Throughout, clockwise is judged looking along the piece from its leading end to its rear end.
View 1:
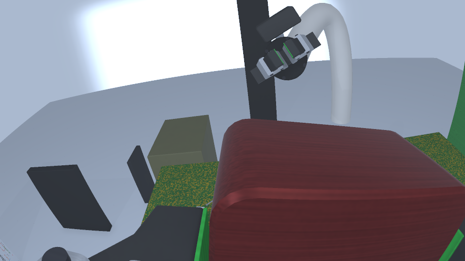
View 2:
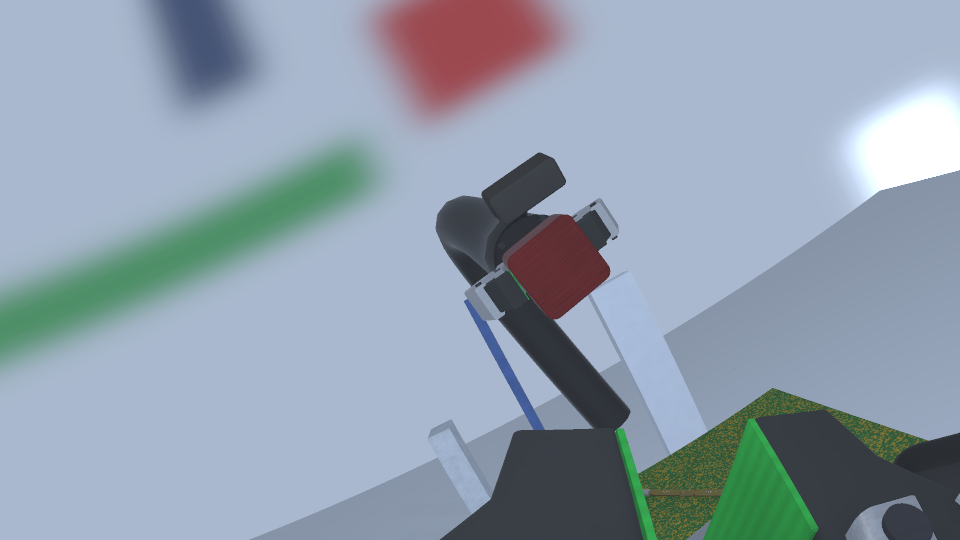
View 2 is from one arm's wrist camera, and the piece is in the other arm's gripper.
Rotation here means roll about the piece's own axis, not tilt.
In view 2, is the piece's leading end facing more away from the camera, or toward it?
toward
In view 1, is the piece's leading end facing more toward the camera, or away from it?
away
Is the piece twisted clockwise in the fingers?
no
